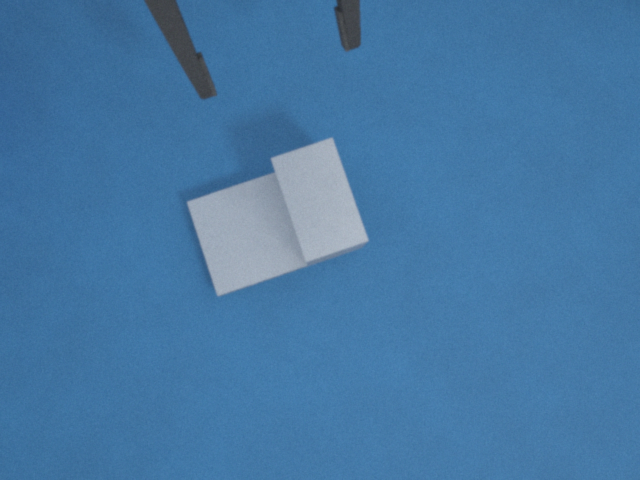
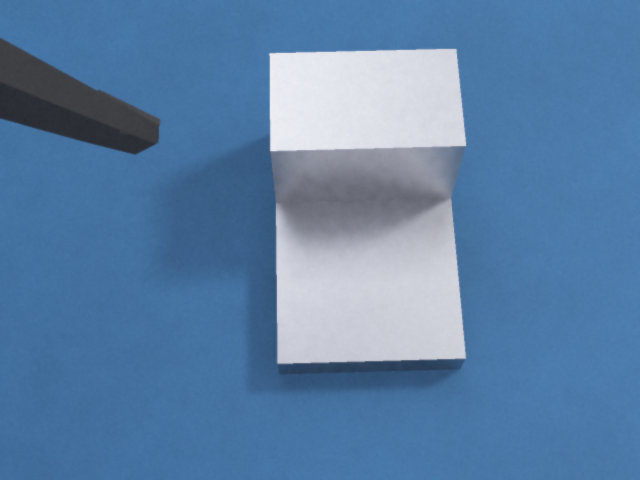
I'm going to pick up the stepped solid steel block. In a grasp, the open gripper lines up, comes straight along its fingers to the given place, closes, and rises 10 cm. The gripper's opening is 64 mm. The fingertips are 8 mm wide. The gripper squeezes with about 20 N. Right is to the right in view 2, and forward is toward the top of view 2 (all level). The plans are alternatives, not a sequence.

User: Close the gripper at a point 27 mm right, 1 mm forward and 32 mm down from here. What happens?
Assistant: The fingers miss it, and close on air.

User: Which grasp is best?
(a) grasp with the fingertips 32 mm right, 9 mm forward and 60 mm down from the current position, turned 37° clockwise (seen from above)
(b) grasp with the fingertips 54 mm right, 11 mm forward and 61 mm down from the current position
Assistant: (b)

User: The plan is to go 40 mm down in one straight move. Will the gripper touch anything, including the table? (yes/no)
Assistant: no

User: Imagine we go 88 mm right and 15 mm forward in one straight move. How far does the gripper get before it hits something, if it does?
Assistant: All the way
